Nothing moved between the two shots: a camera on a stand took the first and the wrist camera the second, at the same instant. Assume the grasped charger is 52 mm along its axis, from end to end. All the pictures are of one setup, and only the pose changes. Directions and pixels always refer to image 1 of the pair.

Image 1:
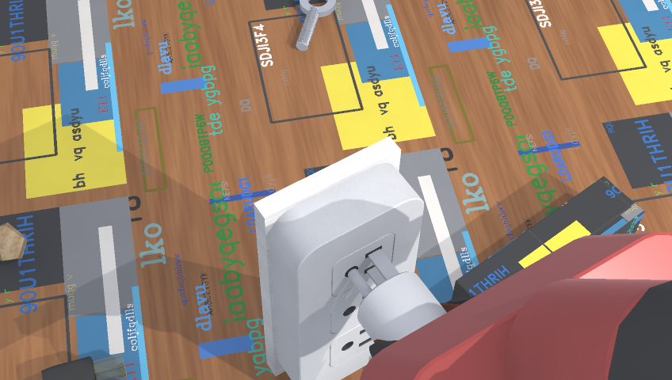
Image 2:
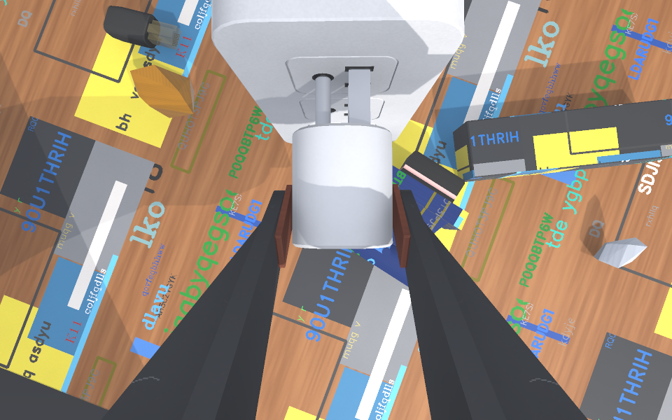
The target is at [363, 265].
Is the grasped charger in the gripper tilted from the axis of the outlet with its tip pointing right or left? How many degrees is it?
0°
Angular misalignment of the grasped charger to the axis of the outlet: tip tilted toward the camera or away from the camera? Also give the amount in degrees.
0°
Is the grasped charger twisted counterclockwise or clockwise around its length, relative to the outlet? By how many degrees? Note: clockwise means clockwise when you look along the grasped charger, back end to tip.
0°
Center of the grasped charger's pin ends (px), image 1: [363, 265]
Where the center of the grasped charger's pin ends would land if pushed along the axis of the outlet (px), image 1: [363, 265]

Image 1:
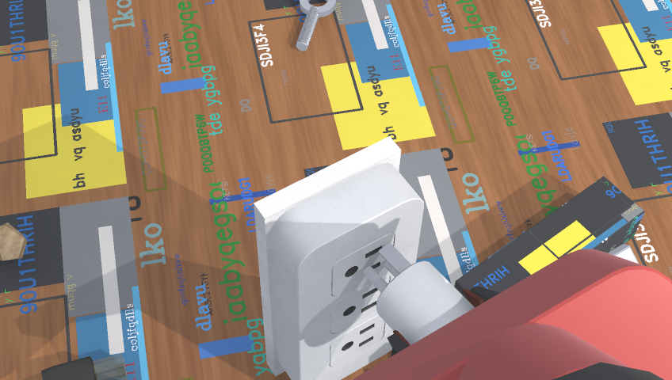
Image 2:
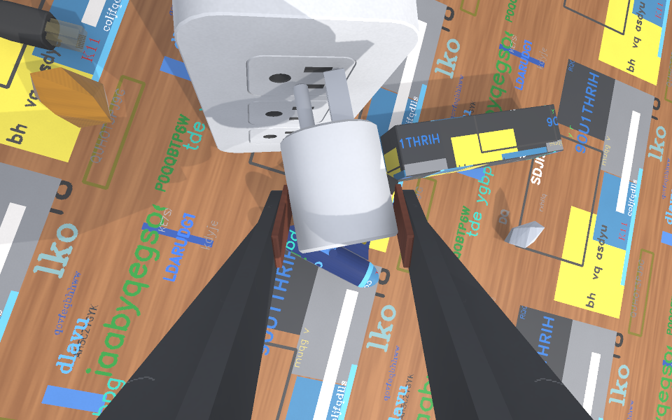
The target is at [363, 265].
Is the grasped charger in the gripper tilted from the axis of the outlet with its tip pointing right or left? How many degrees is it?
Left, 6°
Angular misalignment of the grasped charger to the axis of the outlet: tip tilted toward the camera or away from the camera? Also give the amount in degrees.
Away, 1°
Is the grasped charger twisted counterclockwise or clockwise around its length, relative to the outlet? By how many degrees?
Counterclockwise, 14°
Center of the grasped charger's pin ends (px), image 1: [376, 260]
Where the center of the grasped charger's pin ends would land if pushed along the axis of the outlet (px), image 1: [374, 257]

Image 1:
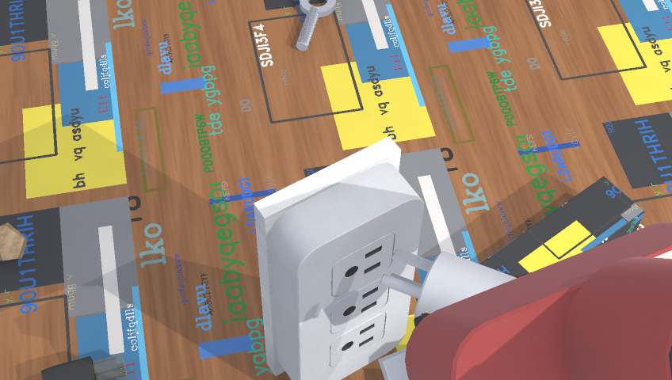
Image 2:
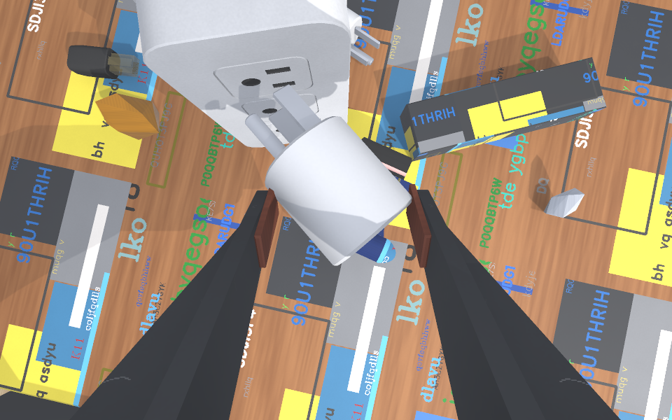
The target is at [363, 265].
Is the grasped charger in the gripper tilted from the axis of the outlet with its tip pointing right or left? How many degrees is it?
Left, 31°
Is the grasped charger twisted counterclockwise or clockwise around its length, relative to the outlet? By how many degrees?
Clockwise, 23°
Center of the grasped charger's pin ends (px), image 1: [387, 271]
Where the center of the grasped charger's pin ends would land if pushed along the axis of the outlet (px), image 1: [365, 243]
